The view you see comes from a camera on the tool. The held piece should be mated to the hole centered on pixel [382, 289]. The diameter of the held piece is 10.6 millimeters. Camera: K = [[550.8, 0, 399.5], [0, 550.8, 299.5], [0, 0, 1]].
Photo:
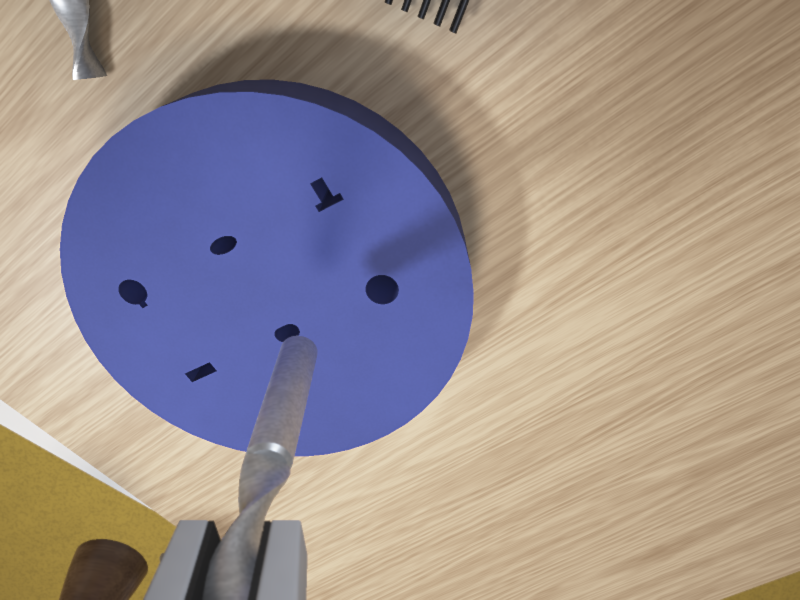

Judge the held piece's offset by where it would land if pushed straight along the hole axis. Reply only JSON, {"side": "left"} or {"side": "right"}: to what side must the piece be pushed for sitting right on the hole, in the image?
{"side": "right"}
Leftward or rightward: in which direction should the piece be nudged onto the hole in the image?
Rightward
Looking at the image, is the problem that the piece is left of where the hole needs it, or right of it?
It's left of it.
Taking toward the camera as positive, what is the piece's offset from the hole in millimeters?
-9.6 mm
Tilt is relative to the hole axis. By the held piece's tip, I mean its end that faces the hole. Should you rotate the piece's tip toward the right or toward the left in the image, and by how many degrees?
Toward the right, 2°
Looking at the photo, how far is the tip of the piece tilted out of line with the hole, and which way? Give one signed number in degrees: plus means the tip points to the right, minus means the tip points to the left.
-2°
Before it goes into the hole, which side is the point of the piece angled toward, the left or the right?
It's angled toward the left.
